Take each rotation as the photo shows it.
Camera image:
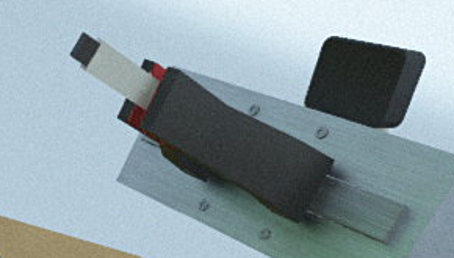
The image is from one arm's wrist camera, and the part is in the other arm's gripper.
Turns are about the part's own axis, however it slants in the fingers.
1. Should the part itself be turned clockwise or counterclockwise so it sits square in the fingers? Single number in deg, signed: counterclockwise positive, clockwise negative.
11
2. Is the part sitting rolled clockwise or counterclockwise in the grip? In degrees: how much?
11° clockwise
